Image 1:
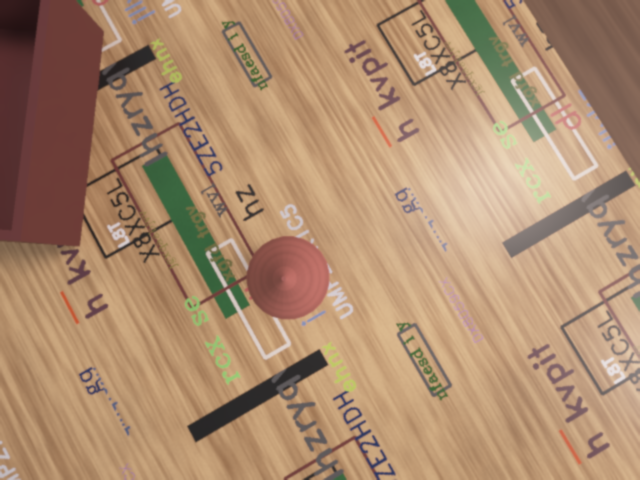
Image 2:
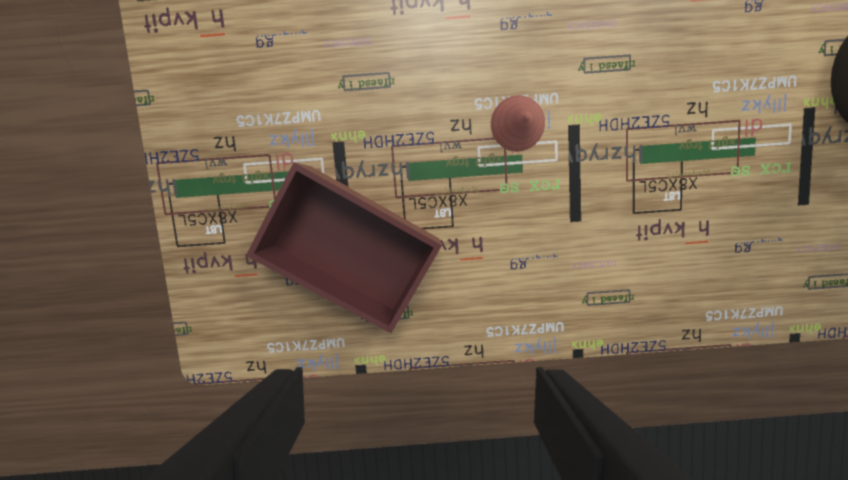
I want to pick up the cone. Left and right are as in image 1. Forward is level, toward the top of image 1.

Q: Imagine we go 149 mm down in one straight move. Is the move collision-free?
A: Yes
